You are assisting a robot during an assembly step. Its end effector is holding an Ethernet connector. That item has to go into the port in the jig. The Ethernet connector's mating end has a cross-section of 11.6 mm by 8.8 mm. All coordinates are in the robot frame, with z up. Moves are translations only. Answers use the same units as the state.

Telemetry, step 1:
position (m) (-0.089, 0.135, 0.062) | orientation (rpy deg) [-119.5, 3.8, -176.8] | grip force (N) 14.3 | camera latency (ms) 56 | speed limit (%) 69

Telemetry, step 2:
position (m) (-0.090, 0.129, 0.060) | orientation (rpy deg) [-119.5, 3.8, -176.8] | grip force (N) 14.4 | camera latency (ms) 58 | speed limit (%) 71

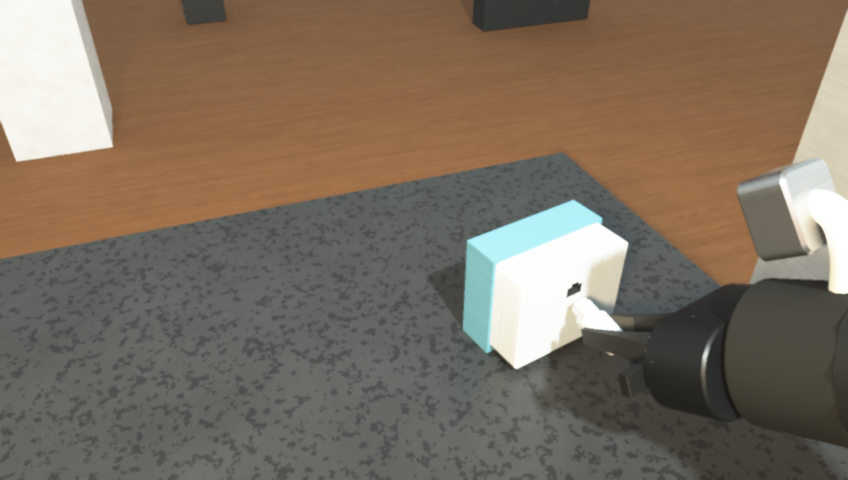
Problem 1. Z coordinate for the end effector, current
0.060 m
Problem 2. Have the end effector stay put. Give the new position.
(-0.090, 0.129, 0.060)
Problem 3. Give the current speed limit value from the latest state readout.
71%
